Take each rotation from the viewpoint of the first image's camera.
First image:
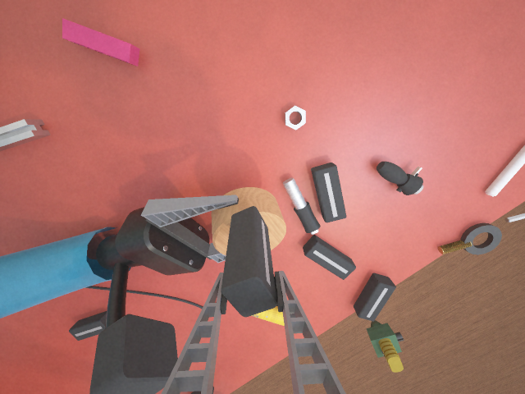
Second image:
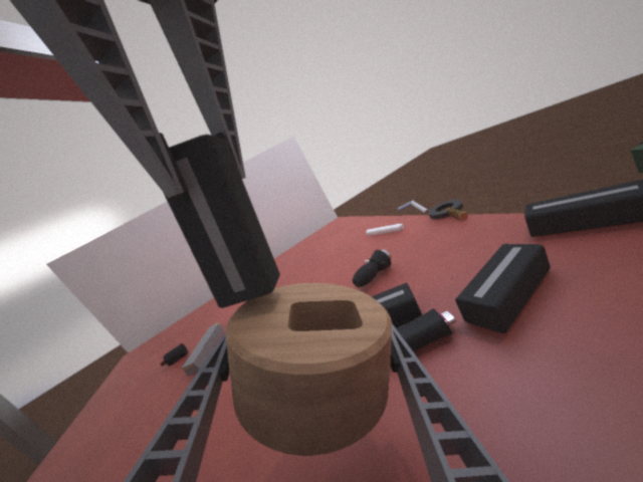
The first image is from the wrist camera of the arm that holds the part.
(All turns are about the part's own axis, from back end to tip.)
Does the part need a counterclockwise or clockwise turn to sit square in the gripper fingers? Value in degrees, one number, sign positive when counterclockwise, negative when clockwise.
-25.7
